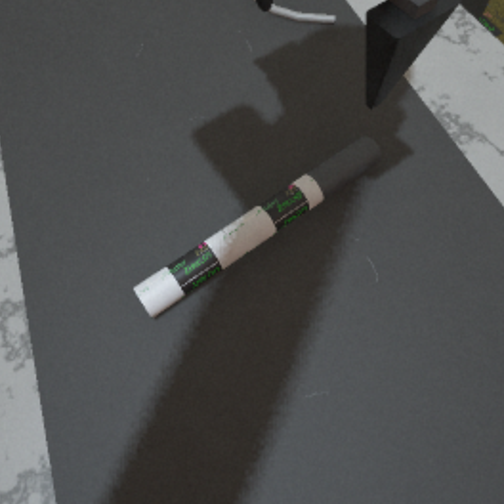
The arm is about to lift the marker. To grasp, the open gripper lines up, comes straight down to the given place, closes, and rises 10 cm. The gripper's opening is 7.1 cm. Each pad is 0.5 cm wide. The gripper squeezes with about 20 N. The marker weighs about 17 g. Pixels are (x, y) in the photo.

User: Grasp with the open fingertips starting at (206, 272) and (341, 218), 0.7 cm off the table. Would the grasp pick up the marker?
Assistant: No
